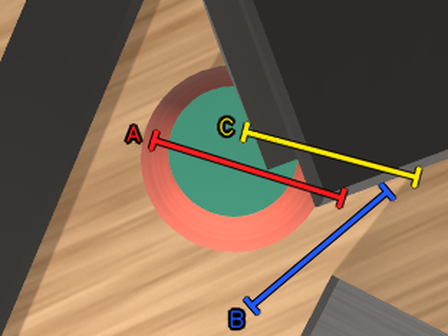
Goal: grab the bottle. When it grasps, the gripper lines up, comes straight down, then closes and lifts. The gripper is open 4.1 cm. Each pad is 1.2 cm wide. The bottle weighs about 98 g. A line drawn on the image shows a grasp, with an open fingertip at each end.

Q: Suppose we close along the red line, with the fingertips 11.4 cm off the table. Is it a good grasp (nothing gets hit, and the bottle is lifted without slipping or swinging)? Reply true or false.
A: false
